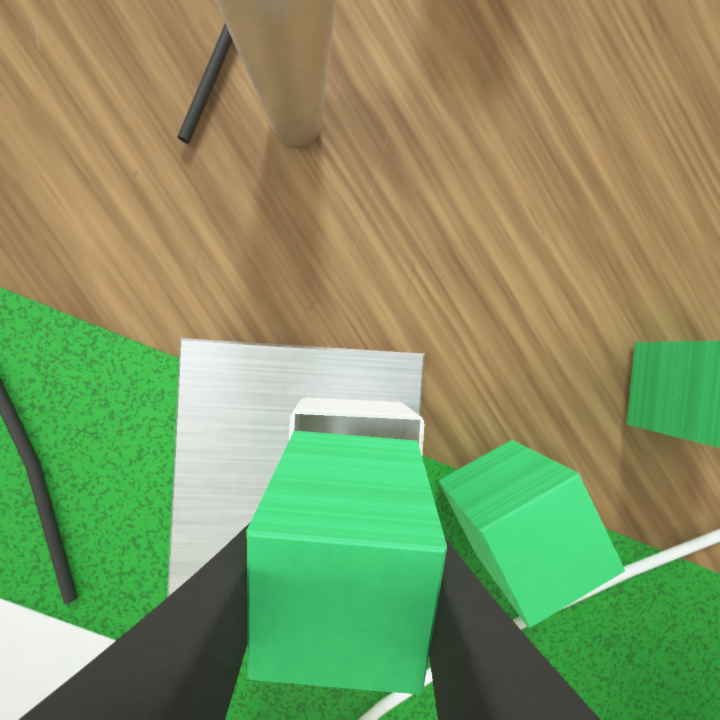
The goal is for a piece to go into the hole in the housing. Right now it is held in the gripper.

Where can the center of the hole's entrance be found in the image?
(354, 479)
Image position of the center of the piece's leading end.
(351, 488)
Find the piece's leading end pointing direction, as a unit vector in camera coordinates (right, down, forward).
[0.03, -0.25, 0.97]
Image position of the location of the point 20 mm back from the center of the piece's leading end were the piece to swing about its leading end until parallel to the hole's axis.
(356, 524)
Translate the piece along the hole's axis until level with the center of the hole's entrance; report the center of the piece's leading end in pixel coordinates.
(350, 479)
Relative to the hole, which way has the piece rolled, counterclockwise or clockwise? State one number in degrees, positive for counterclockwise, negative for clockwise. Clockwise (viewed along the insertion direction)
-0.3
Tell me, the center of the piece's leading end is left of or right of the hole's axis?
left
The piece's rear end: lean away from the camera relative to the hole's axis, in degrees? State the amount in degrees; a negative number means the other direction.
+11.4
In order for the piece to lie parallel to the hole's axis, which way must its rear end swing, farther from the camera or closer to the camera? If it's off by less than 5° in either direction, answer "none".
closer
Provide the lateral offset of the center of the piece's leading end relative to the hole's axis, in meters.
0.0014
